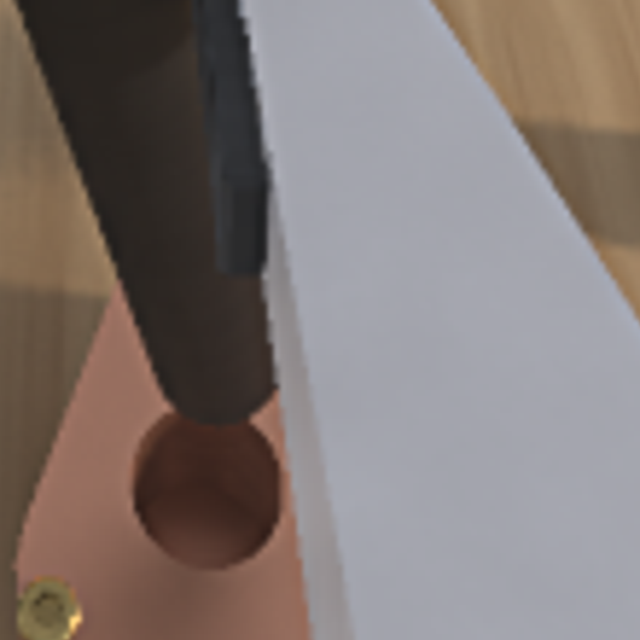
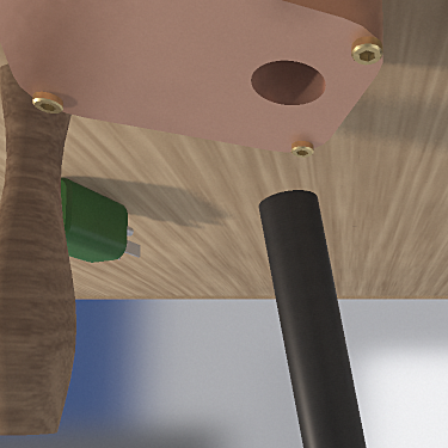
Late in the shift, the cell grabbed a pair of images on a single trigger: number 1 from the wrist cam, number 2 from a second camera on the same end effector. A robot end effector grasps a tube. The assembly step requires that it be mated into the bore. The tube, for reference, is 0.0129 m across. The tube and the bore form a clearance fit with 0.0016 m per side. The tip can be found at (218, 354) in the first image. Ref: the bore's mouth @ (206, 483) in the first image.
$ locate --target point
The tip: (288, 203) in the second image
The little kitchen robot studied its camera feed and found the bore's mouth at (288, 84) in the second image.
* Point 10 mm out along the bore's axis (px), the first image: (211, 442)
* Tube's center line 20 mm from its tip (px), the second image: (305, 292)
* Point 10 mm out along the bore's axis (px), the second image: (288, 128)
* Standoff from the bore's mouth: 26 mm
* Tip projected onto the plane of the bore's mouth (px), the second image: (289, 89)
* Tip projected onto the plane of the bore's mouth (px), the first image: (206, 465)
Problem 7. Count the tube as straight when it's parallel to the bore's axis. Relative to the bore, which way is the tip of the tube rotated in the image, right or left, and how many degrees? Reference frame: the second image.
Left, 11 degrees
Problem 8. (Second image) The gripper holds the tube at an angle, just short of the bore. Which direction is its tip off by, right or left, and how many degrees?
Left, 11 degrees
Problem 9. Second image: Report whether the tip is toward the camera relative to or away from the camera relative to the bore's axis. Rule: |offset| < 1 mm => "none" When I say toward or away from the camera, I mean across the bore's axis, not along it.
Away
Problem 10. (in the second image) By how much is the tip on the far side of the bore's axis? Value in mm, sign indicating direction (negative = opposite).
2
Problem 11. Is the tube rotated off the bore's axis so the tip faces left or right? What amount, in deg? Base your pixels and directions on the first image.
11 degrees right
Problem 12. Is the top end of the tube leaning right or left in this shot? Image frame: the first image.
Left.
